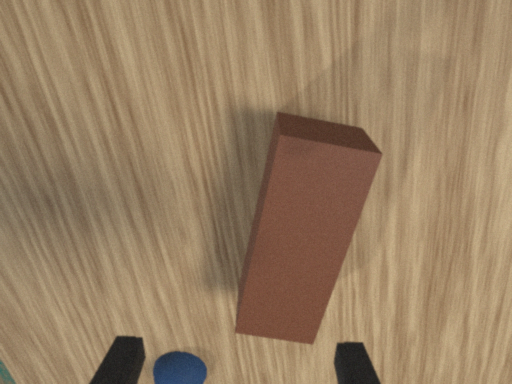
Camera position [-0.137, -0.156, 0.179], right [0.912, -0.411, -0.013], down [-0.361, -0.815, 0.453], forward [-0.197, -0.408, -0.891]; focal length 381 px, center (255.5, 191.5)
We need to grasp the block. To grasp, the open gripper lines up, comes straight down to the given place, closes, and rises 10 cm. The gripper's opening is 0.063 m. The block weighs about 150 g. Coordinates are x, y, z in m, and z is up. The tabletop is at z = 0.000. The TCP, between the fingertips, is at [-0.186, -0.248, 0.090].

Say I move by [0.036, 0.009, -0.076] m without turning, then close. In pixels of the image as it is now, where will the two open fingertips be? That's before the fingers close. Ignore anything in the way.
[242, 183] and [373, 187]

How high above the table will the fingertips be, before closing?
0.013 m

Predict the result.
It's held firmly, and lifts cleanly.

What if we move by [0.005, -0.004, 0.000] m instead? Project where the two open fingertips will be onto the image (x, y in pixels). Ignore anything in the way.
[164, 349] and [353, 354]
